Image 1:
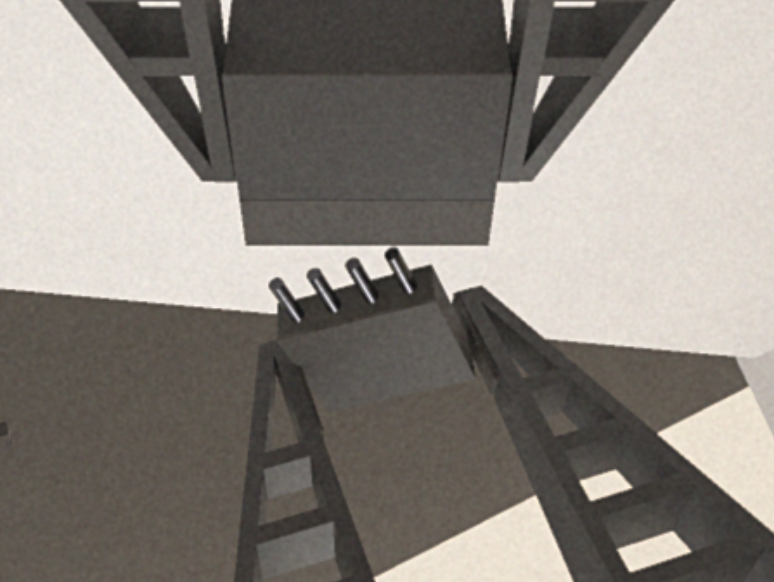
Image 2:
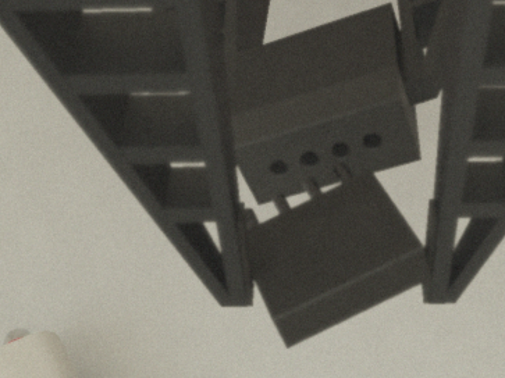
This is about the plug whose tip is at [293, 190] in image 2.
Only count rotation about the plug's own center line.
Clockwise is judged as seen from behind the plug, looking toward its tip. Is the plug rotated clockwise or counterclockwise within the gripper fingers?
Counterclockwise
